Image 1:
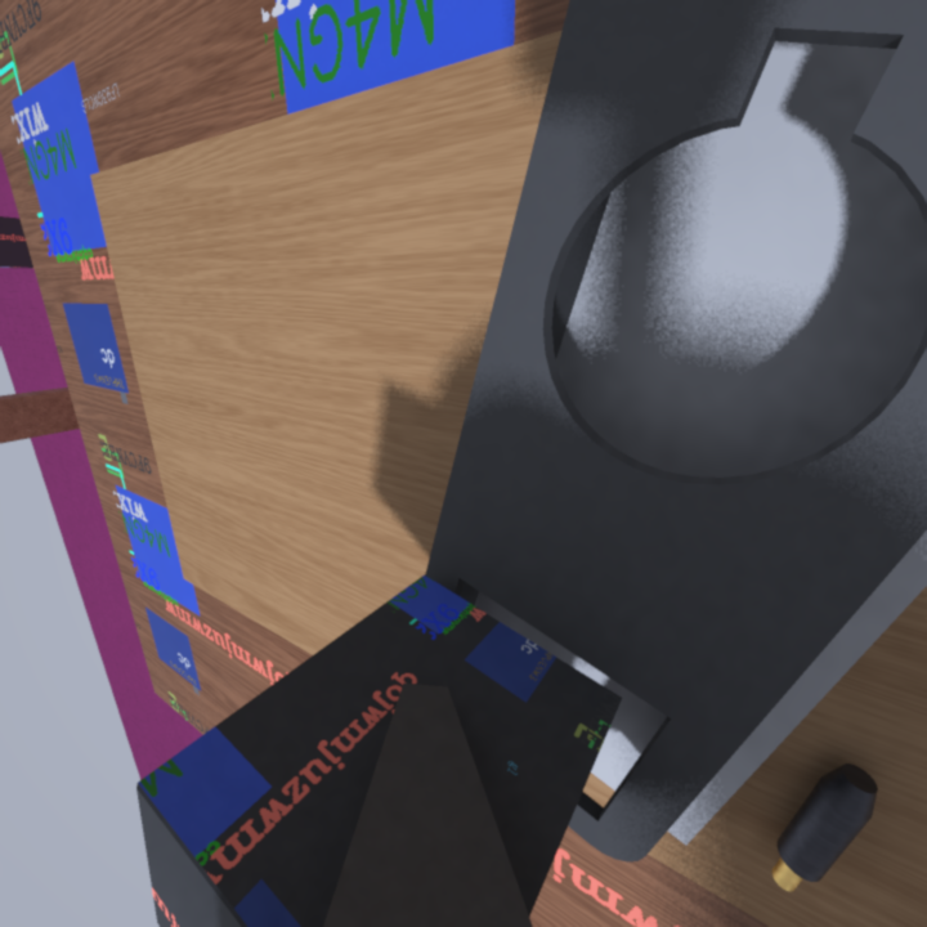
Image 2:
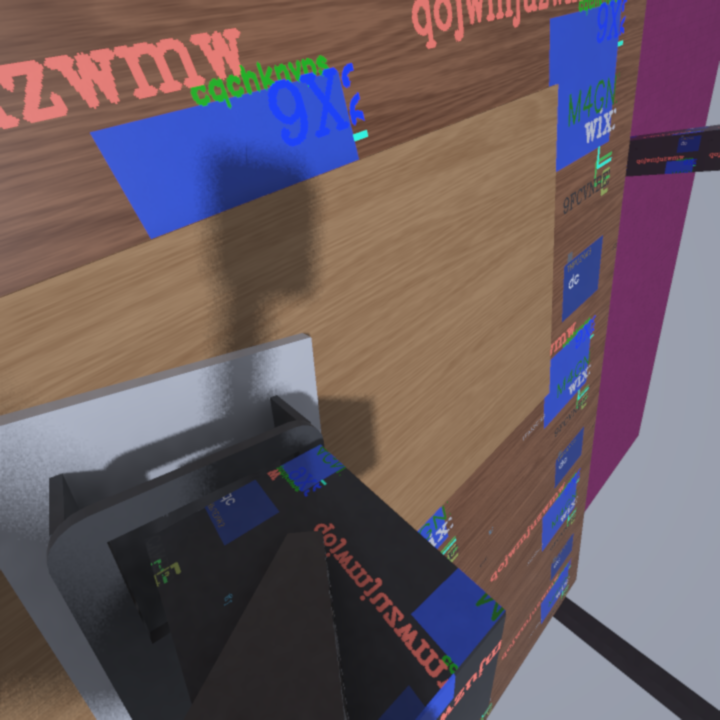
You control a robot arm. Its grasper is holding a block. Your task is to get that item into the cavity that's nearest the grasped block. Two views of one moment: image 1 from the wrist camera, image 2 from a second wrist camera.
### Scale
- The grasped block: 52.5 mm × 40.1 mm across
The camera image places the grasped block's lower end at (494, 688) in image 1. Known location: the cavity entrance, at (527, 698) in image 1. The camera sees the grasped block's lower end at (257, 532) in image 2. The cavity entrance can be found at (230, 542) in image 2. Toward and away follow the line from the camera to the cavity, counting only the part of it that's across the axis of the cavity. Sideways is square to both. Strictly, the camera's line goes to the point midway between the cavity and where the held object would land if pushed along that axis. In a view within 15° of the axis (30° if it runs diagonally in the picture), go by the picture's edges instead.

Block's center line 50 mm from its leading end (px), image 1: (344, 882)
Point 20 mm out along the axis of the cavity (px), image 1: (486, 761)
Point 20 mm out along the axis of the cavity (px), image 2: (256, 590)
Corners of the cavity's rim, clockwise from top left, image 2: (106, 542), (299, 451), (311, 541), (152, 644)
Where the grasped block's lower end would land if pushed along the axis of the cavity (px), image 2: (253, 526)
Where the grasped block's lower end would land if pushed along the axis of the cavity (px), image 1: (500, 681)

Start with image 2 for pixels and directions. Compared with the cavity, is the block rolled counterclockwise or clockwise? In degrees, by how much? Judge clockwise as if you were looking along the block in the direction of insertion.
Counterclockwise, 3°

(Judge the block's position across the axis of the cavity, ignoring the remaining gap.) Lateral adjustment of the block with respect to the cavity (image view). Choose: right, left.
Left

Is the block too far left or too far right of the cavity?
right

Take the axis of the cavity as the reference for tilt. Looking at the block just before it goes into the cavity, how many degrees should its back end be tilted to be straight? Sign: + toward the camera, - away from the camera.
+2°

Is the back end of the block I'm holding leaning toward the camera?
No.
